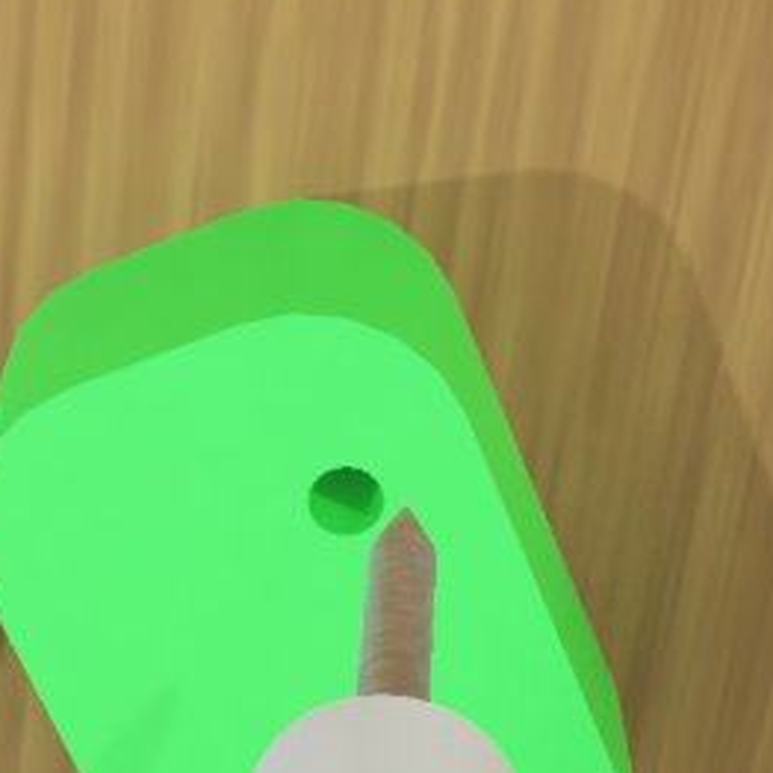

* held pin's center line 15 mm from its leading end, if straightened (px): (412,643)
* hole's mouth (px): (346,501)
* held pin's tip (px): (405,510)
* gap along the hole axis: 30 mm
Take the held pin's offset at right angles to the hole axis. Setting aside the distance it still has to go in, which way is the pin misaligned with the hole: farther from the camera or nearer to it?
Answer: Nearer
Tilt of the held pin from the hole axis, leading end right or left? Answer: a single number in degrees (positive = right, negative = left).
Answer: 3
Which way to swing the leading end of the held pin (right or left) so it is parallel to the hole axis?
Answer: left
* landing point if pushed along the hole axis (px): (395,302)
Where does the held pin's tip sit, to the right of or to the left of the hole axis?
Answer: right
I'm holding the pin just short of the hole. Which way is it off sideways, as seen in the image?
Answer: Right.
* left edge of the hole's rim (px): (307,502)
